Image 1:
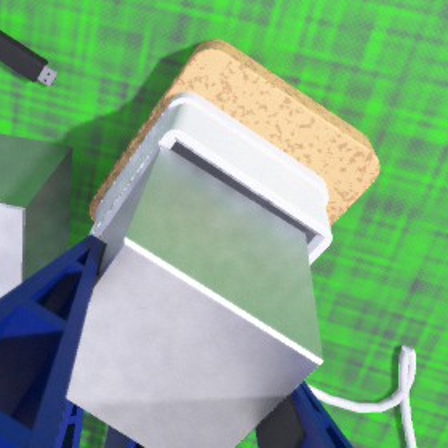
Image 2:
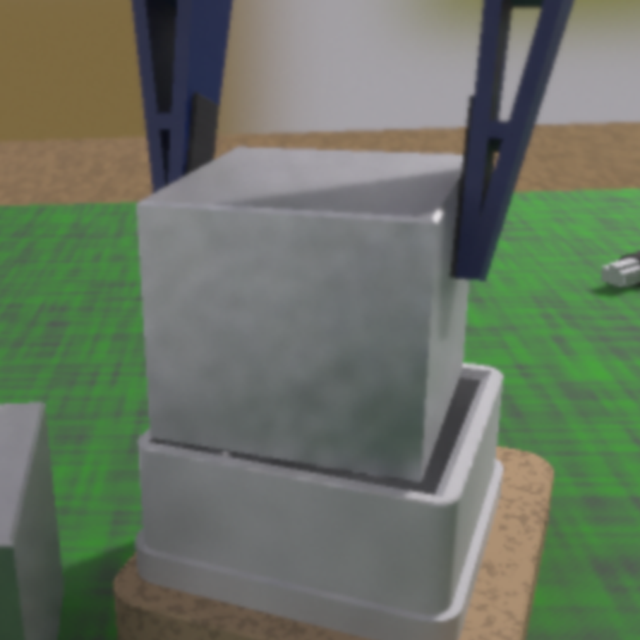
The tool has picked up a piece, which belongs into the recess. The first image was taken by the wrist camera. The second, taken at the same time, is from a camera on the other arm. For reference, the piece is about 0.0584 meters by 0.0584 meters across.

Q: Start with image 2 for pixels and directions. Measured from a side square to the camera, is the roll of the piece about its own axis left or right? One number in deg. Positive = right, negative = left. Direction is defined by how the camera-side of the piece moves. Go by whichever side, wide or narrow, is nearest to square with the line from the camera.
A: -15
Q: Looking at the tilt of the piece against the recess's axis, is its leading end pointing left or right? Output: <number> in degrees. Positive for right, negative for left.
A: 0
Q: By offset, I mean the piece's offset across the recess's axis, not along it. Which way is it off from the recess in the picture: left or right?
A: Left
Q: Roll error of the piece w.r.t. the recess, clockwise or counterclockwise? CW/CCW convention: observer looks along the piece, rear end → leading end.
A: Counterclockwise
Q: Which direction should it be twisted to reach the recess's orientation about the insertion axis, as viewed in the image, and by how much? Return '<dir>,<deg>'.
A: clockwise,2
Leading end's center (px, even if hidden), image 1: (190, 244)
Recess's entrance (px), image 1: (199, 247)
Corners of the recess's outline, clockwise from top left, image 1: (175, 143), (317, 238), (220, 339), (92, 254)
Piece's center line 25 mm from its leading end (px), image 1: (180, 293)
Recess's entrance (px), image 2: (329, 404)
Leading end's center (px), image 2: (315, 403)
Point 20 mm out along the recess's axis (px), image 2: (331, 324)
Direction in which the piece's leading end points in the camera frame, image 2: [0.04, 0.93, 0.37]
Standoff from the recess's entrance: 0 mm
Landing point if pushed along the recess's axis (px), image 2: (315, 404)
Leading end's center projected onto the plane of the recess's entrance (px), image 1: (190, 244)
